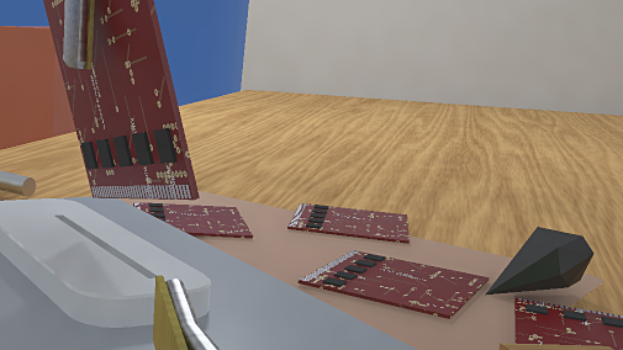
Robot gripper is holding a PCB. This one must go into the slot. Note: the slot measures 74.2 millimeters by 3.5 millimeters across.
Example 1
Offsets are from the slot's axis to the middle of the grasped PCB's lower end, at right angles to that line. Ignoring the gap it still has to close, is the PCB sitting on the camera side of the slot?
Yes
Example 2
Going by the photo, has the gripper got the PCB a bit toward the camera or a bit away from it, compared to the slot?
A bit toward the camera, 15.1 mm.
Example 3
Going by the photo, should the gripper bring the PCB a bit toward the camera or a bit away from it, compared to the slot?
A bit away from the camera, 15.1 mm.
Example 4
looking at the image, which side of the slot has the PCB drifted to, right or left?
right
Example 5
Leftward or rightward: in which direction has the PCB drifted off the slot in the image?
Rightward
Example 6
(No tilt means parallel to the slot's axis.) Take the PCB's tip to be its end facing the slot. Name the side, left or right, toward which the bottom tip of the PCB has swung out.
right
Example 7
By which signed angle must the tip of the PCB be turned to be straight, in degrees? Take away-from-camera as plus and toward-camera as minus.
+5.9°
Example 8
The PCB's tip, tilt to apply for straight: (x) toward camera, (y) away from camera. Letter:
y
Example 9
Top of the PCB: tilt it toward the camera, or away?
Toward
